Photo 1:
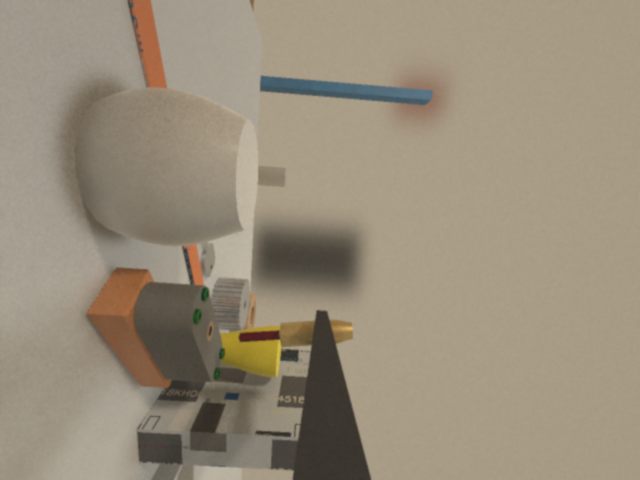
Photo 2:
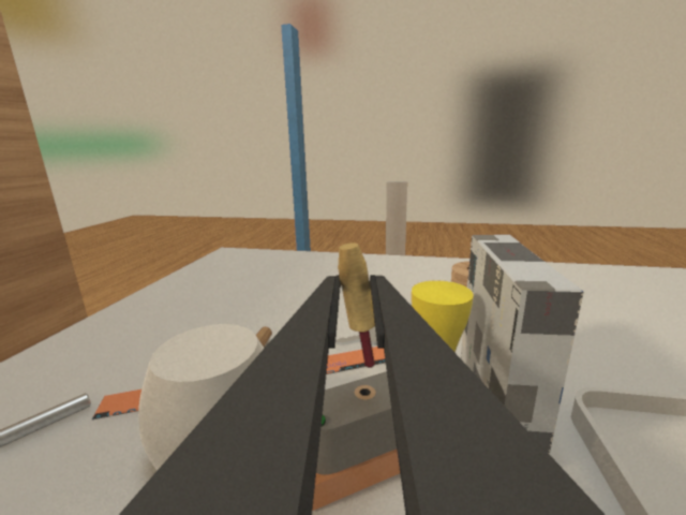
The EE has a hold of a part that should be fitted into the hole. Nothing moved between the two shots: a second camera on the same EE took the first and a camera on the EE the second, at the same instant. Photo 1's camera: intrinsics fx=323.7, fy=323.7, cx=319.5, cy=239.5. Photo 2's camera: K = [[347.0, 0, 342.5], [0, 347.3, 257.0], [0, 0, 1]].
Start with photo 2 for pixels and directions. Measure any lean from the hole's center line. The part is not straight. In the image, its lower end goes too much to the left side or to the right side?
right
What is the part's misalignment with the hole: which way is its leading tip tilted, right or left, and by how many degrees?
Right, 9 degrees
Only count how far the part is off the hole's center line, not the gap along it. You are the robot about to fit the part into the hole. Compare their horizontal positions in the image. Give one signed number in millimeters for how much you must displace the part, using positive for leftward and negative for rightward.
+2 mm
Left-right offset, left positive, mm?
-2 mm
